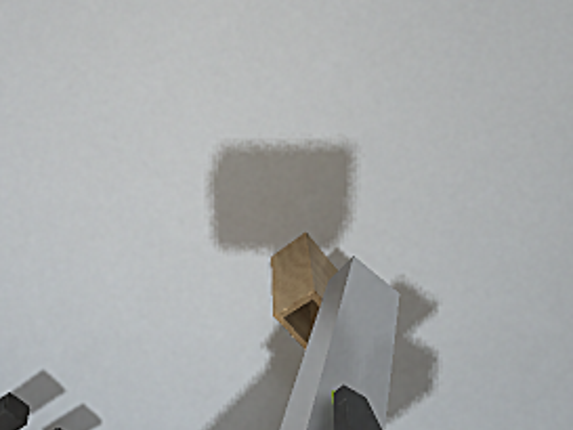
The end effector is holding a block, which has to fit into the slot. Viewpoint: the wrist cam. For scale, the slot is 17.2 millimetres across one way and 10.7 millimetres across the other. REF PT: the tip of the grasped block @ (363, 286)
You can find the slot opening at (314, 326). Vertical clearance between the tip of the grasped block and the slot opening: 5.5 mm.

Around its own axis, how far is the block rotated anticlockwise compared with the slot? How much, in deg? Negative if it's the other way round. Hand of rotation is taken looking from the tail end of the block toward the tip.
15
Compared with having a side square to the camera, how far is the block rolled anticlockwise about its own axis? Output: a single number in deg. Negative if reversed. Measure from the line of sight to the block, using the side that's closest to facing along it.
-33
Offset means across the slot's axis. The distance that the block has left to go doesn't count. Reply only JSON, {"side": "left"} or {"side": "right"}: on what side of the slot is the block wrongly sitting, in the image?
{"side": "right"}
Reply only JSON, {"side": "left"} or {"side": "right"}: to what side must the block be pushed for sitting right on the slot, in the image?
{"side": "left"}
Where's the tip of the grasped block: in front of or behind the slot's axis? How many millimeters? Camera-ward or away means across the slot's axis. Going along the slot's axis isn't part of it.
13.9 mm in front
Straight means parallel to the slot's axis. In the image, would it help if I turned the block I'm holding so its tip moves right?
No
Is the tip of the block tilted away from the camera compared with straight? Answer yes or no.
yes
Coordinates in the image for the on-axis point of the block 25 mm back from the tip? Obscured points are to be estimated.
(352, 335)
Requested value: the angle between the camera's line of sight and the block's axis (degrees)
28
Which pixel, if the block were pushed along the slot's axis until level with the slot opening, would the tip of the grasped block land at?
(360, 276)
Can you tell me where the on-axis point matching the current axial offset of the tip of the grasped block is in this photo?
(315, 337)
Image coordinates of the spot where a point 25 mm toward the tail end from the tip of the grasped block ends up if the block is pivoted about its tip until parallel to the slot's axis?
(378, 343)
